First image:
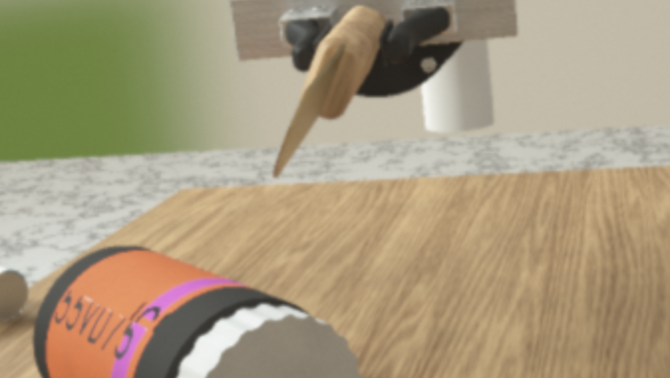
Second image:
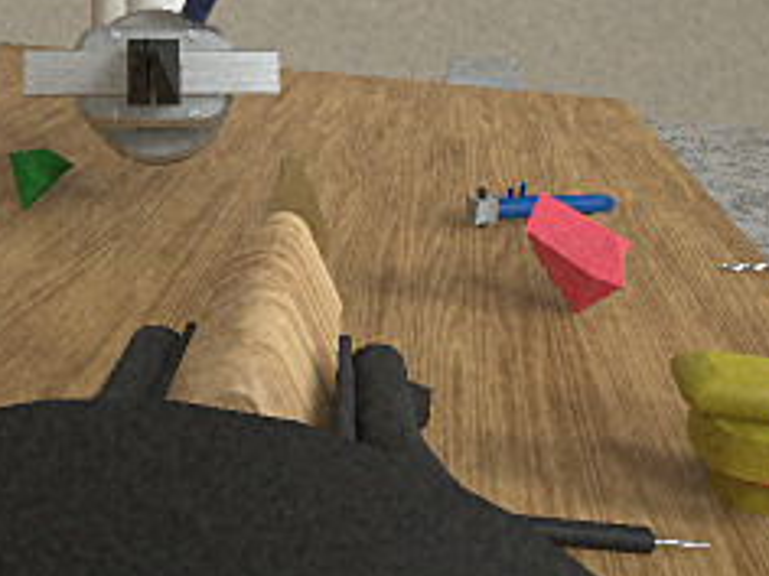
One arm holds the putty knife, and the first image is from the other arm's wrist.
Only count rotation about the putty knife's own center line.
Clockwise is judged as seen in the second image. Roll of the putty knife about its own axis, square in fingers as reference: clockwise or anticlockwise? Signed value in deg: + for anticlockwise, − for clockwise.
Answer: +28

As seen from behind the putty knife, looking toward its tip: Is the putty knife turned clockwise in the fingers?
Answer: no

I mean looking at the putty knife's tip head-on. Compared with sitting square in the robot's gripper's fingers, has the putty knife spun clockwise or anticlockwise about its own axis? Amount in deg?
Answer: 28° clockwise
